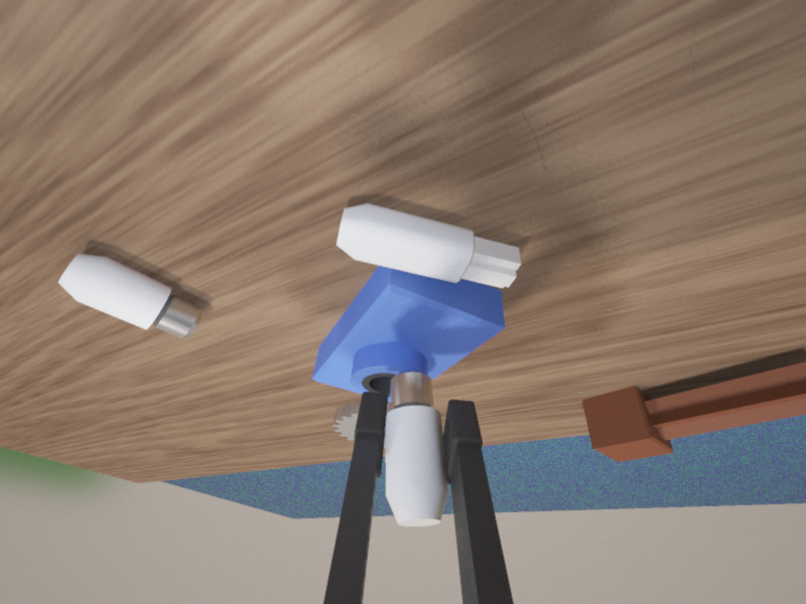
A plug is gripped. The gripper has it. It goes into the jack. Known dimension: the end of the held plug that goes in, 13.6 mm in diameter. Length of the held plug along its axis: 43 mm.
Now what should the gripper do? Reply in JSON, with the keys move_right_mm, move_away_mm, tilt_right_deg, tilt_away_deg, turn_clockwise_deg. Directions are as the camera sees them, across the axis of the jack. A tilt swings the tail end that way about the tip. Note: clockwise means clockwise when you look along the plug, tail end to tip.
{"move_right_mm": -7.4, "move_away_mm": 13.9, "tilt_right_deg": -6, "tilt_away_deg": 1, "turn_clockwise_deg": 0}
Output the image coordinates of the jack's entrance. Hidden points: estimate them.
(388, 385)
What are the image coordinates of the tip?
(410, 376)
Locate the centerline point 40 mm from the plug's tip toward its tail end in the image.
(418, 509)
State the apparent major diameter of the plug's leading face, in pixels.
28 px
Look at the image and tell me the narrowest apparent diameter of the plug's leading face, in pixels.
13 px
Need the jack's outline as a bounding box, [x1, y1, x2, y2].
[369, 376, 407, 393]
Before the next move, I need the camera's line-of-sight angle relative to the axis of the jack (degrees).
65°
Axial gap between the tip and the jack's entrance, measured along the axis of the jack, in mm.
2.6 mm
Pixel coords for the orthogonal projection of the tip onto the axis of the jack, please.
(387, 392)
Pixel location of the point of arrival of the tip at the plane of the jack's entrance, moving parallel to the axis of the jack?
(411, 369)
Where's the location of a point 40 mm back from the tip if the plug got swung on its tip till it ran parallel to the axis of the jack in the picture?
(402, 509)
